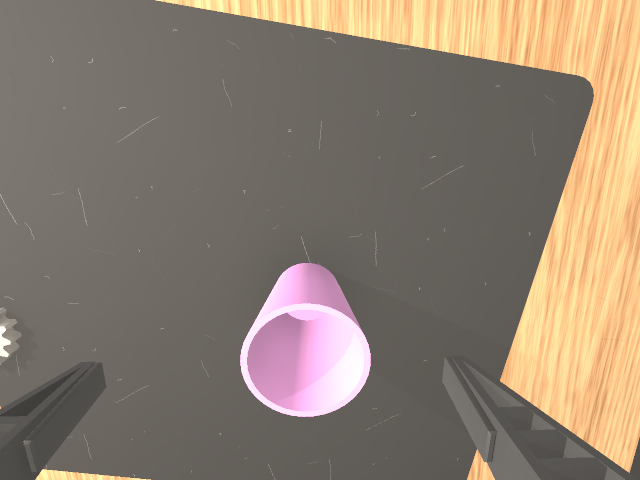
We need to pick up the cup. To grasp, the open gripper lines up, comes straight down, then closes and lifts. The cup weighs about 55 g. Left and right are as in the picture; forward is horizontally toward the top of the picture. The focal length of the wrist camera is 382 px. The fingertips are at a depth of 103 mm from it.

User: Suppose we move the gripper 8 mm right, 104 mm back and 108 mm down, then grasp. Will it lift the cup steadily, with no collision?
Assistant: No.
